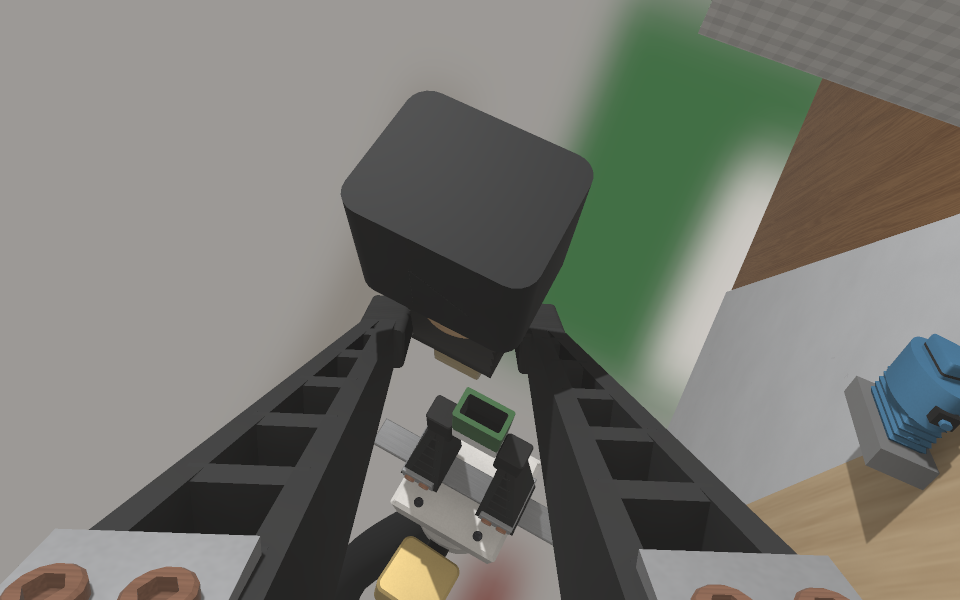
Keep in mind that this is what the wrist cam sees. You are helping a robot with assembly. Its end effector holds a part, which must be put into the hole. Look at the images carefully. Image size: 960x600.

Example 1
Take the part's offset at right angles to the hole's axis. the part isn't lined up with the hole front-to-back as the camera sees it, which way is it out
back, away from the camera
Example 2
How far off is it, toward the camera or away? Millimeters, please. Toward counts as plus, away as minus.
-8 mm
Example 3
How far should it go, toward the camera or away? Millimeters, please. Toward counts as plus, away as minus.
+8 mm
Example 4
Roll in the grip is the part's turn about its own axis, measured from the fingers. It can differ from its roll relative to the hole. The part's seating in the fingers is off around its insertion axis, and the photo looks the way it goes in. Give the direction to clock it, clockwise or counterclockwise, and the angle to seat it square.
counterclockwise, 26°
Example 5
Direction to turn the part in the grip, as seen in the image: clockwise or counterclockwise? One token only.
counterclockwise
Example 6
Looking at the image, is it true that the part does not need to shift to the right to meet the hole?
No
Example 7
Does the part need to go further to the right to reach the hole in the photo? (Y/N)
Y
